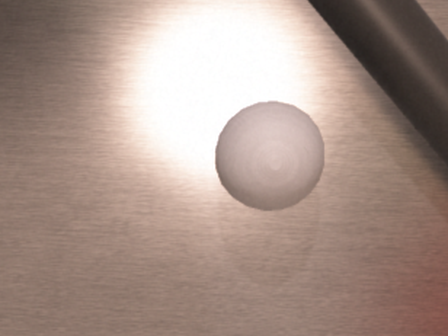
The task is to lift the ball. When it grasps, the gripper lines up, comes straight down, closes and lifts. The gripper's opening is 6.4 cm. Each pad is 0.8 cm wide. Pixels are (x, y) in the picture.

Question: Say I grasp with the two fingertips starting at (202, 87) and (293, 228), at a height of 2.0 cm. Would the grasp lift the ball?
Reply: Yes
